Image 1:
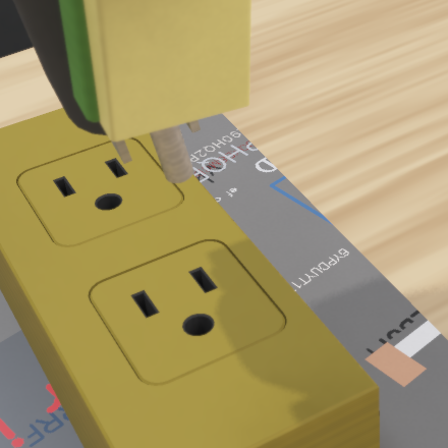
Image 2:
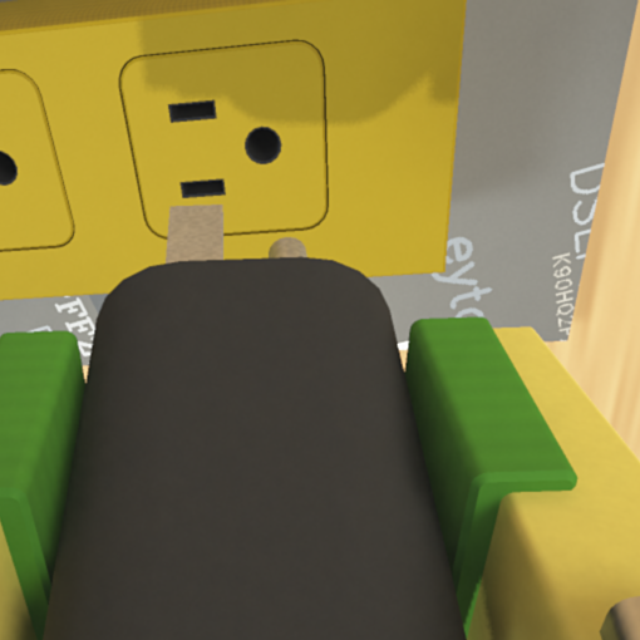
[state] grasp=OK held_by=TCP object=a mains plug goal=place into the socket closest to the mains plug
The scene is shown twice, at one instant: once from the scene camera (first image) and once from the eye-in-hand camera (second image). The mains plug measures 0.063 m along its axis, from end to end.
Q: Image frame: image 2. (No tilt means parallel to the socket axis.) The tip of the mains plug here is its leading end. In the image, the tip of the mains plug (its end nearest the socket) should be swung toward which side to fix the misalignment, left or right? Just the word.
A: right
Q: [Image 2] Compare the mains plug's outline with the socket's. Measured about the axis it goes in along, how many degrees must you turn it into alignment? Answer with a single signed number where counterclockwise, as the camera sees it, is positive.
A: +4.6 degrees
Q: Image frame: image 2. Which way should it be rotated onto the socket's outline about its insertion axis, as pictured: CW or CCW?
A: CCW
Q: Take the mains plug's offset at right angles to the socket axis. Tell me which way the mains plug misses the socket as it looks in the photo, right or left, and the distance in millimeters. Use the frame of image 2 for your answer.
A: Right, 4.6 millimeters
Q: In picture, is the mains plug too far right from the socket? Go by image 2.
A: Yes
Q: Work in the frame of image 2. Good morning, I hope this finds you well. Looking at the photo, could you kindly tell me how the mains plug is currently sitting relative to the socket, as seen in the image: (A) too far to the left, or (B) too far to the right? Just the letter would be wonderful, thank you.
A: B
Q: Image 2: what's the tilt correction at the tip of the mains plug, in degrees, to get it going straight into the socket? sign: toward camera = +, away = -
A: -8.1°
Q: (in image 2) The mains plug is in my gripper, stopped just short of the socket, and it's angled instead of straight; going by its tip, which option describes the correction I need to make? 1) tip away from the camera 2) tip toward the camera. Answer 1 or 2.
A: 1
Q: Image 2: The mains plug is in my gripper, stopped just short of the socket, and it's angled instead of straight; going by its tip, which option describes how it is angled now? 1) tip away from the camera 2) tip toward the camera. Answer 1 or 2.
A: 2
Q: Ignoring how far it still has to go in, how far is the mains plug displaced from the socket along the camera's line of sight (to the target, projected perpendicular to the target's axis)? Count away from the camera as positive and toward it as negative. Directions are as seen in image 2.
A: -1.0 mm
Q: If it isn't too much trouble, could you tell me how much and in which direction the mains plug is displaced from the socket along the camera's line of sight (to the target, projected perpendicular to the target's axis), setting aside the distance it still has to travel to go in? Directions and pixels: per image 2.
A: 1.0 mm toward the camera
